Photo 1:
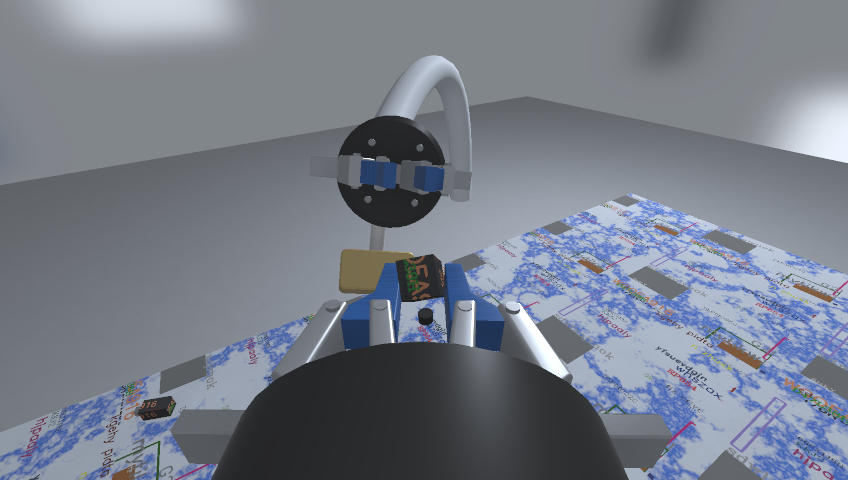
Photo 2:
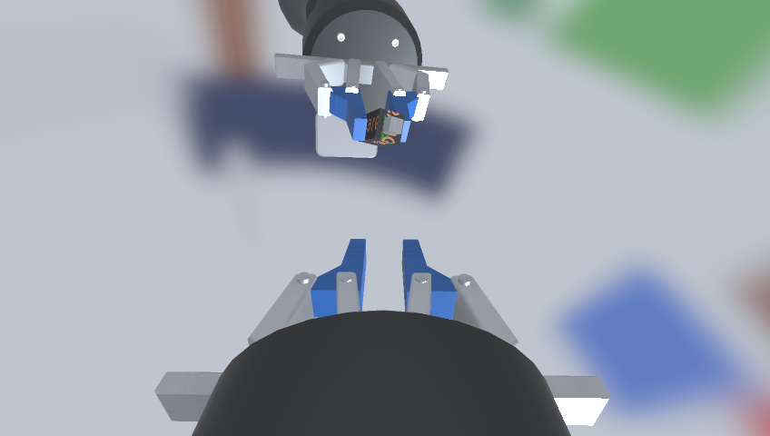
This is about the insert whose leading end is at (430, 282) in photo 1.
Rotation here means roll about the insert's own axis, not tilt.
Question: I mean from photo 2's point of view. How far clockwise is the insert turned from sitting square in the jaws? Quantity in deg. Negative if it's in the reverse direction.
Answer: 10
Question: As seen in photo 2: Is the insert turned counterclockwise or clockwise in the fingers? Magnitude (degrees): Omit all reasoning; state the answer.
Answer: Clockwise, 10°
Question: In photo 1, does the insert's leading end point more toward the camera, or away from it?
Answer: Away
